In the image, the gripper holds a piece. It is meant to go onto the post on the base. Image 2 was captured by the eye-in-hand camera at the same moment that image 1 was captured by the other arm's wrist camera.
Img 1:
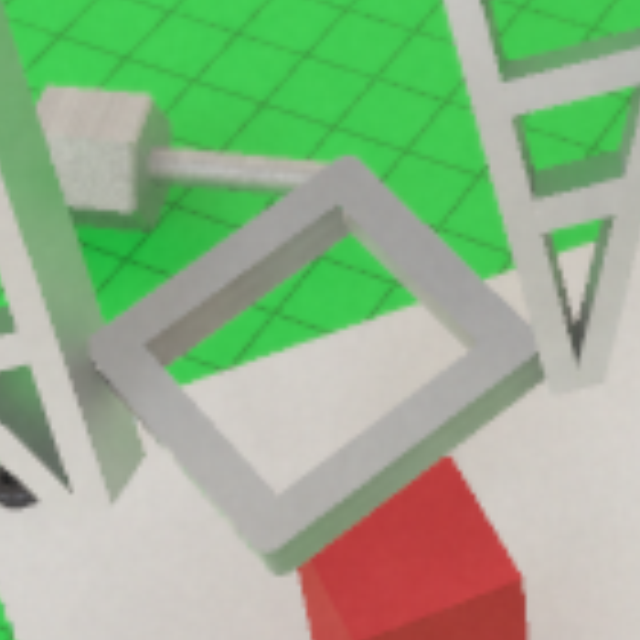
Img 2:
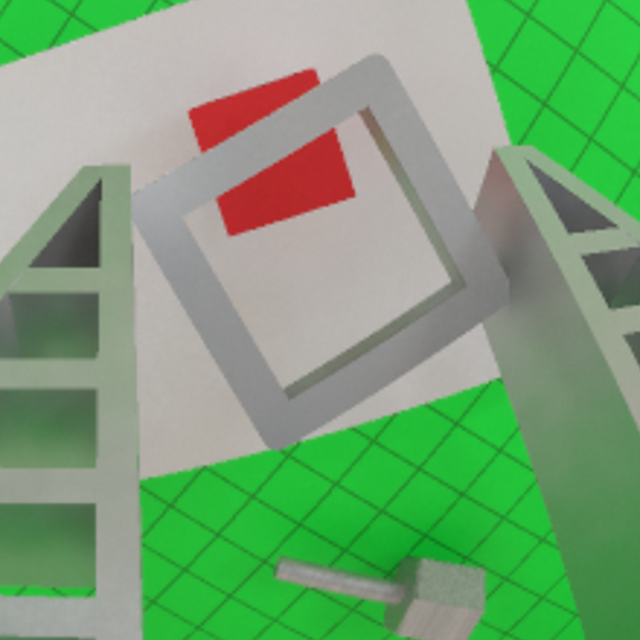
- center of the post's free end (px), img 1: (403,546)
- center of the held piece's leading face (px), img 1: (322,372)
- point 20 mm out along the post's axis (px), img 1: (381,382)
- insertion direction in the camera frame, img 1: [0.01, 0.63, 0.78]
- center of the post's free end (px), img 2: (272,153)
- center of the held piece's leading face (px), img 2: (321,250)
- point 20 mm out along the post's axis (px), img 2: (272,177)
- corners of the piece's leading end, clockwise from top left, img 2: (121,199), (369,54), (499,291), (265,442)
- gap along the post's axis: 13.5 mm
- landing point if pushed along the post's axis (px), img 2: (314,224)
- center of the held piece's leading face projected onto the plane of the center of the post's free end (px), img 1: (340,481)
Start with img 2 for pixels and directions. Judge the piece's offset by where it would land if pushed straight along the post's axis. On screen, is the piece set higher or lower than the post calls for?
lower
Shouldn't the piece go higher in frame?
Yes
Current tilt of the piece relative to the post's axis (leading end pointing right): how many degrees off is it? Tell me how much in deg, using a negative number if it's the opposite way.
-10
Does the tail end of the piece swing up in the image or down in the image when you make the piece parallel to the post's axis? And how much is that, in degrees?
down, 7°
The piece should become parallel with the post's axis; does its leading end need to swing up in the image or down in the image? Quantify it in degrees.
up, 7°
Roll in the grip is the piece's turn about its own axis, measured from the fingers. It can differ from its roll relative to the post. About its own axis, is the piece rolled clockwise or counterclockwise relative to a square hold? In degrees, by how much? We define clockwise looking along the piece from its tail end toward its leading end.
counterclockwise, 28°
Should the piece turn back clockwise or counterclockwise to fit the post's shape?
clockwise
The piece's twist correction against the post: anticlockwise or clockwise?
The twist correction is clockwise.
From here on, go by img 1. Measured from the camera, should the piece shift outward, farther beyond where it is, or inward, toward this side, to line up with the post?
Inward
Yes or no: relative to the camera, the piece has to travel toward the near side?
Yes
